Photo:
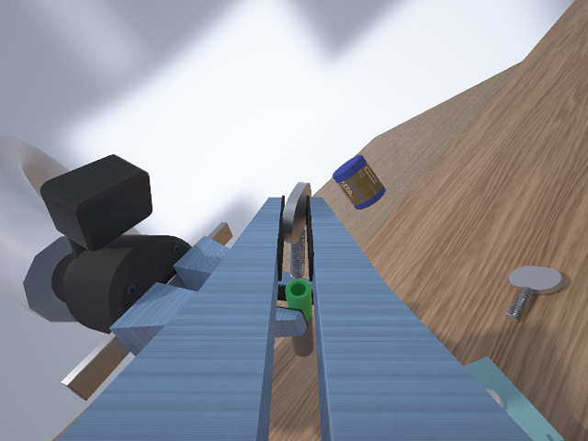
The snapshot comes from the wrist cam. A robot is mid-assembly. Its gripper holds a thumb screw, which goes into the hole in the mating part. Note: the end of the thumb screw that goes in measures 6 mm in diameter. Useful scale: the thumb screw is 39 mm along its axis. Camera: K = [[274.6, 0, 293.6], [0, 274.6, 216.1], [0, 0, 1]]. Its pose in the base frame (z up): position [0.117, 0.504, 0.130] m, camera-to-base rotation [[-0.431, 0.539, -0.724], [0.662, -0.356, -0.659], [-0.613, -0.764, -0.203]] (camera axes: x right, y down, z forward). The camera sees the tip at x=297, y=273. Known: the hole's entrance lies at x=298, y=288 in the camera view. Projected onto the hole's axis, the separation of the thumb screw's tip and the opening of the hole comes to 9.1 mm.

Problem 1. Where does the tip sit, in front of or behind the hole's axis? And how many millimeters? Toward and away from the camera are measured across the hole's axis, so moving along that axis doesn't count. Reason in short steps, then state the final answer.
Tip at x=297, y=273, hole at x=298, y=288
Gap along the axis ≈ 9.1 mm
Pushed straight in, it lands at x=298, y=288
Its miss has a component of 0.4 px toward the viewer
Scale that way ≈ 1.84 px/mm
Offset = 0.4 / 1.84 = 0.2 mm
Answer: 0.2 mm in front
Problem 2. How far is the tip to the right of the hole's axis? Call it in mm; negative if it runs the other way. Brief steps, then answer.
Tip at x=297, y=273, hole at x=298, y=288
Gap along the axis ≈ 9.1 mm
Pushed straight in, it lands at x=298, y=288
Its miss has a component of 0.4 px to the right
Scale that way ≈ 2.34 px/mm
Offset = 0.4 / 2.34 = 0.2 mm
Answer: 0.2
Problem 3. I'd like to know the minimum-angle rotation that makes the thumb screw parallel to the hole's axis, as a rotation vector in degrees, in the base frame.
[3, 2, -2]
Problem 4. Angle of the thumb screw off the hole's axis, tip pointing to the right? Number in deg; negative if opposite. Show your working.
Tip at x=297, y=273
30 mm back along its center line: x=297, y=211
If it were straight, that would be at x=291, y=212
The difference has a component of 6.0 px to the right
At about 2.89 px/mm, that's 6.0 / 2.89 = 2.1 mm
Its tail end leans asin(2.1 / 30) = 4° that way, so its tip points to the left
Answer: -4
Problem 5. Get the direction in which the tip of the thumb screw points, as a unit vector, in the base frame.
[0.05, -0.66, -0.75]
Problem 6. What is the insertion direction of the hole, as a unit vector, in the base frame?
[0.00, -0.62, -0.78]
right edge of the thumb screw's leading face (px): x=304, y=273
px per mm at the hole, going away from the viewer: 1.8
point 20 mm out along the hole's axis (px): x=295, y=253
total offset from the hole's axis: 0.3 mm
